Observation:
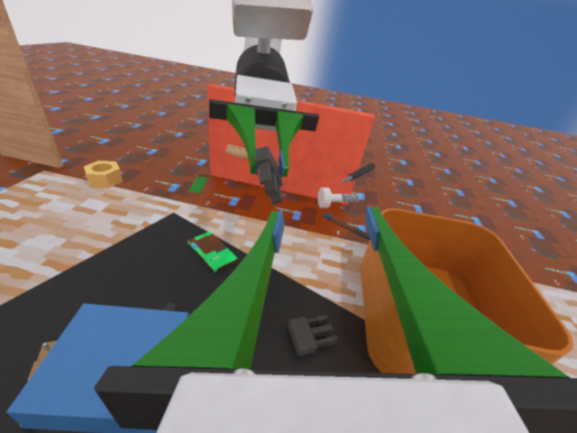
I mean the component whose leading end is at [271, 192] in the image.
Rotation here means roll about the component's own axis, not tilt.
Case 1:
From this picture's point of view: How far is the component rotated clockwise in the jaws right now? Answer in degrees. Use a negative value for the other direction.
-31
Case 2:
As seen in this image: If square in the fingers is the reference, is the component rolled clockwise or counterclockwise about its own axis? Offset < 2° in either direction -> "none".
Counterclockwise
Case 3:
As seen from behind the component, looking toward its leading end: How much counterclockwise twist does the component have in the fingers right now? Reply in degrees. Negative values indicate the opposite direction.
-31
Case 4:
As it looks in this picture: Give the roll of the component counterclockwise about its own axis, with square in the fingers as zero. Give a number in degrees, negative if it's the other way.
31
